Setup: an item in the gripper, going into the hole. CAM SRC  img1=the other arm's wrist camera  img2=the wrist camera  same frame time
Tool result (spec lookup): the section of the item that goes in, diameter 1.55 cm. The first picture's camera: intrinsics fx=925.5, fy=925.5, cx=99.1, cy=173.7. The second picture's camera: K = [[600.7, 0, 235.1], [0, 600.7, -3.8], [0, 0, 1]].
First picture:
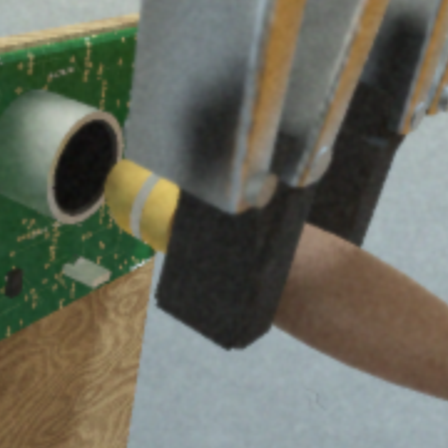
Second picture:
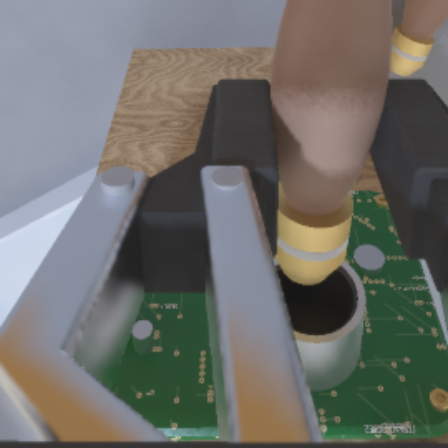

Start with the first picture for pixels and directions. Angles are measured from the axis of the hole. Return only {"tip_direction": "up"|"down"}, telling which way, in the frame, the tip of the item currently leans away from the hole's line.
{"tip_direction": "up"}
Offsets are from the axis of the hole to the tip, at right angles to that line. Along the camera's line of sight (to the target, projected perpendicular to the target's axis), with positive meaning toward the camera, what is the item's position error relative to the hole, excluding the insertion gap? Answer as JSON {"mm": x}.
{"mm": -2}
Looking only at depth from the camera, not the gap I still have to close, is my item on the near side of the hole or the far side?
It's on the far side.
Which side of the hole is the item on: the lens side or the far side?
the far side
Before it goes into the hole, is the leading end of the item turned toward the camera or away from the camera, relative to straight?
away
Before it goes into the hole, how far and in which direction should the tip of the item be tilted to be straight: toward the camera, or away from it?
2° toward the camera
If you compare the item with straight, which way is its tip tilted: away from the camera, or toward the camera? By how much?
Away from the camera, 2 degrees
